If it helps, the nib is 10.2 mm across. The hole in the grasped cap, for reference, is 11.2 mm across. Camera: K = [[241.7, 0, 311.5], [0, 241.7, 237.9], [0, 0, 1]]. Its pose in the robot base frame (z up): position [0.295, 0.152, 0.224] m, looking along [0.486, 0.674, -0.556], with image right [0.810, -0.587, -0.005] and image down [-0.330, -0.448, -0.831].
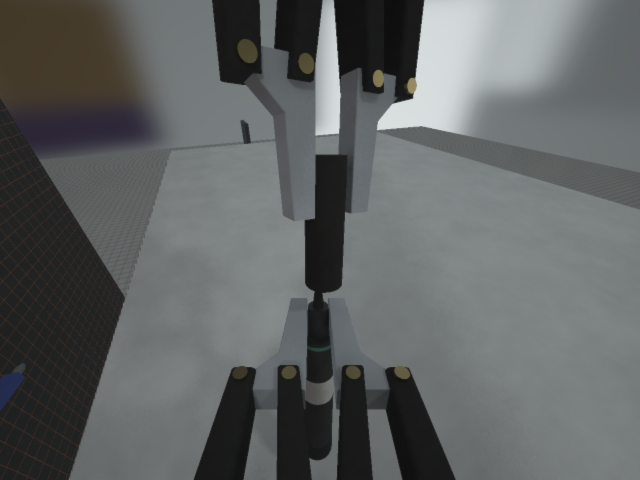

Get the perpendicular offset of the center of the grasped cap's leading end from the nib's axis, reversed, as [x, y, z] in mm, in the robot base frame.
[1.8, 5.6, -1.6]
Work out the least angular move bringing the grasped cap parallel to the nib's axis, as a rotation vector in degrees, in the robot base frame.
[0, 0, 0]
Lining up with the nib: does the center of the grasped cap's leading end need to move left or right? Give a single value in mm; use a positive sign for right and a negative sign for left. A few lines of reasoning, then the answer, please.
Leading end at [323, 283], nib at [318, 287]
Gap along the axis ≈ 5.3 mm
Pushed straight on, it lands at [323, 295]
Its miss has a component of 5.0 px right
Scale that way ≈ 2.38 px/mm
Offset = 5.0 / 2.38 = 2.1 mm
Answer: -2.1
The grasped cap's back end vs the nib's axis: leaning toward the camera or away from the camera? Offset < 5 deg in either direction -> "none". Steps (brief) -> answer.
Leading end at [323, 283]
30 mm back along its center line: [324, 209]
If it were straight, that would be at [324, 209]
The difference has a component of 0.0 px away from the camera
At about 0.55 px/mm, that's 0.0 / 0.55 = 0.0 mm
Its back end leans asin(0.0 / 30) = 0° that way
Answer: none
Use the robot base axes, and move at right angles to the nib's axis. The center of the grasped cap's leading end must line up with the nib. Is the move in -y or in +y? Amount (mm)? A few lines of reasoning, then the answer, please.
Move right ≈ -2.1 mm, along [0.79, -0.62, 0.01]
Move away from the camera ≈ 5.7 mm, along [0.60, 0.76, -0.27]
y: -2.1 × -0.62 + 5.7 × 0.76 = 5.6 mm
Answer: +y, 5.6 mm
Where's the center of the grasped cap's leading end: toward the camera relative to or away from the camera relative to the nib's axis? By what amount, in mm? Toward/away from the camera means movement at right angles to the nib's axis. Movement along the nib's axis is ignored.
Toward, 5.7 mm
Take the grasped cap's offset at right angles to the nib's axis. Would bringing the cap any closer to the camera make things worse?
Yes
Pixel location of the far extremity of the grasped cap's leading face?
[323, 275]
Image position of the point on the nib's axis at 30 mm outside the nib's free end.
[319, 220]
